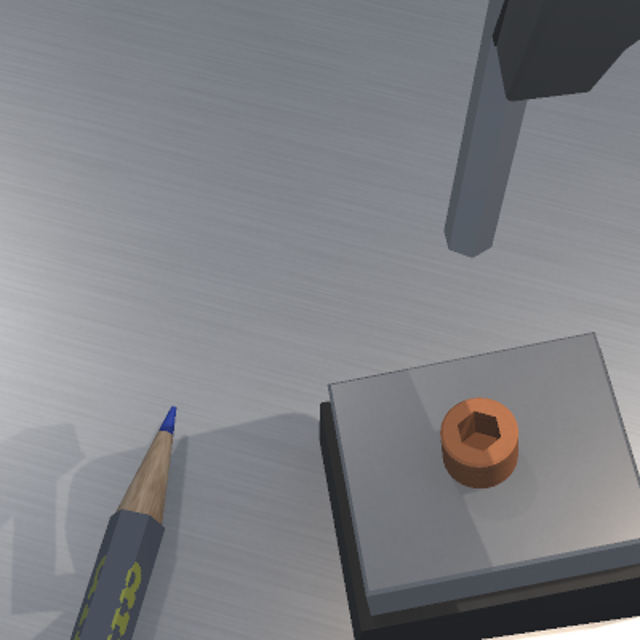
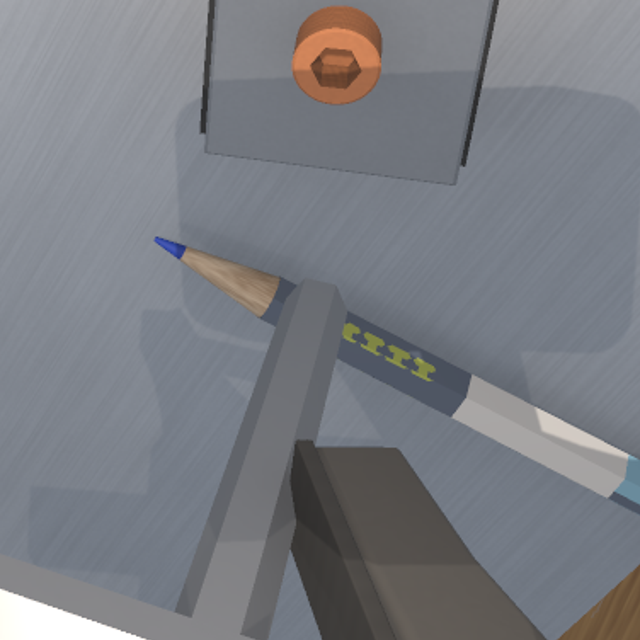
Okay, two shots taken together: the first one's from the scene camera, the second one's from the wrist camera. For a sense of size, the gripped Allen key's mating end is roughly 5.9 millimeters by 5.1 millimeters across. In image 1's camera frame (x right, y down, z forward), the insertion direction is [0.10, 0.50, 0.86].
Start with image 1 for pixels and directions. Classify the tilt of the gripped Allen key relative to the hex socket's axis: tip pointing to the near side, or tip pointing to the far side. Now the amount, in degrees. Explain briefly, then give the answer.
Tip at (467, 240)
20 mm back along its center line: (494, 115)
If it were straight, that would be at (462, 132)
The difference has a component of 17.5 px to the far side
At about 7.53 px/mm, that's 17.5 / 7.53 = 2.3 mm
Its back end leans asin(2.3 / 20) = 7° that way, so its tip points to the near side
So: near side, 7°
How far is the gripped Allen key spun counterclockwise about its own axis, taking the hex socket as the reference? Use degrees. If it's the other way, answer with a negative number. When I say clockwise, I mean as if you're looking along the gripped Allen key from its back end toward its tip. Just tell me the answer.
-1
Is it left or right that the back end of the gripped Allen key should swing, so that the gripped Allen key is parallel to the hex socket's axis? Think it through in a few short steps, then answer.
Tip at (467, 240)
20 mm back along its center line: (494, 115)
If it were straight, that would be at (462, 132)
The difference has a component of 33.5 px right
At about 9.65 px/mm, that's 33.5 / 9.65 = 3.5 mm
Its back end leans asin(3.5 / 20) = 10° that way, so its tip points left
So: left
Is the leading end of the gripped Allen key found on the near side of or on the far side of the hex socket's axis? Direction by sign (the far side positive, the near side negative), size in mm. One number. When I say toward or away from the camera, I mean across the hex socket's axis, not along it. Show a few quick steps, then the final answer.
Image 1: tip at (467, 240), hex socket at (479, 430)
Image 2: tip at (317, 302), hex socket at (335, 68)
Let g be the gap along the axis, d the offset away from image 1's camera, and s the offset to the right in image 1
s ≈ -0.4 mm
In image 1 it looks 22.1 mm out along the axis: 0.44 g + 0.9 d = 22.1
In image 2 it looks 23.4 mm out along the axis: 0.44 g - 0.17 d - 0.88 s = 23.4
Solving: g = 52.0 mm, d = -0.9 mm
So: -0.9
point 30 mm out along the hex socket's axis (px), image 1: (474, 328)
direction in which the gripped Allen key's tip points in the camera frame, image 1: [-0.07, 0.59, 0.80]
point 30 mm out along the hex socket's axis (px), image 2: (322, 184)
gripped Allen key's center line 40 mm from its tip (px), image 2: (243, 549)
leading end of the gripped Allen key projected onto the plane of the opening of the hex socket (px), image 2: (341, 72)
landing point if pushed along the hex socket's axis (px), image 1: (476, 435)
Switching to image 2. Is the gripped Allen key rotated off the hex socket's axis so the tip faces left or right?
right
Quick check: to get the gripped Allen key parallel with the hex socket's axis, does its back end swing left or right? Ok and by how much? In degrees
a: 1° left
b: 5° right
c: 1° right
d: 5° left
b
